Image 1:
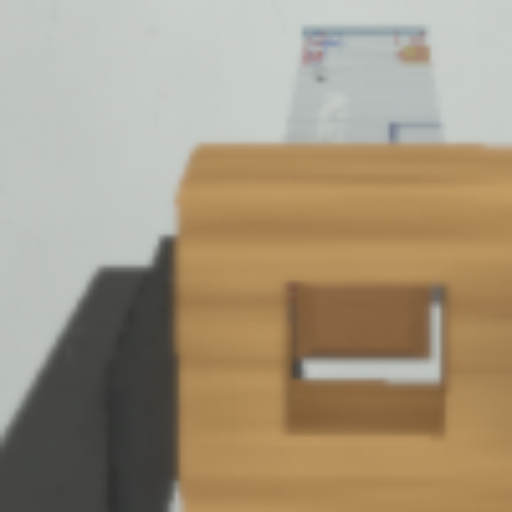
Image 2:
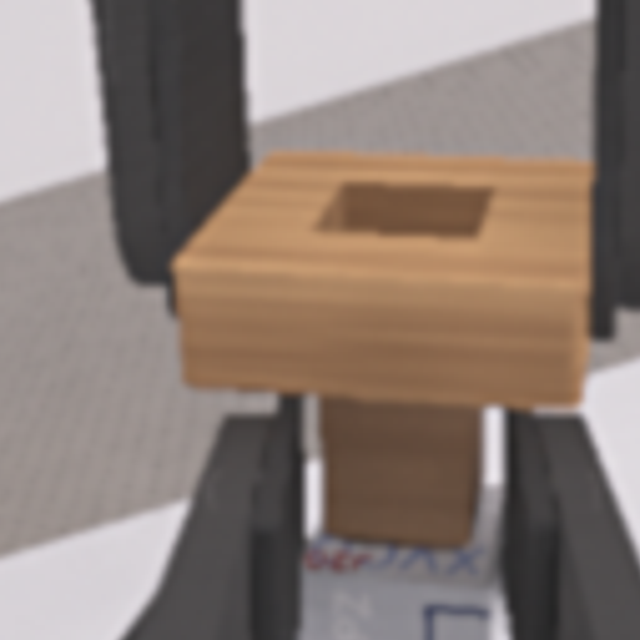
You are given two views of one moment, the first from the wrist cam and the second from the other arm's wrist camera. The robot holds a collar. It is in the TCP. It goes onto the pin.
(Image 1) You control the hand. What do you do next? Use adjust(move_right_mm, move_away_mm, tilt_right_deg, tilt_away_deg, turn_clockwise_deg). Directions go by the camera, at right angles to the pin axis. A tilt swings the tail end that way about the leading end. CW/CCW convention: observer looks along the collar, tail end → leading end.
adjust(-0.3, 0.0, 0, 0, 0)
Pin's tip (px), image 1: (363, 305)
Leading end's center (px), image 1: (365, 309)
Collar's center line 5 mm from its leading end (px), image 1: (365, 335)
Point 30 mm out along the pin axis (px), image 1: (361, 493)
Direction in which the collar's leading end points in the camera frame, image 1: [0.01, -0.18, 0.98]
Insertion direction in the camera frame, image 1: [0.01, -0.17, 0.98]
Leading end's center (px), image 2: (408, 320)
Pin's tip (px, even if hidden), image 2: (405, 329)
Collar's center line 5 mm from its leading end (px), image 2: (407, 262)
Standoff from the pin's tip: 0.8 mm
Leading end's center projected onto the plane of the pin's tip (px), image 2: (408, 329)
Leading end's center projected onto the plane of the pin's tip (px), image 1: (365, 305)
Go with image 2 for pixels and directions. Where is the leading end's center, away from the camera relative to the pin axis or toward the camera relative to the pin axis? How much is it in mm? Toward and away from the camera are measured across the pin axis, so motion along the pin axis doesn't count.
0.0 mm
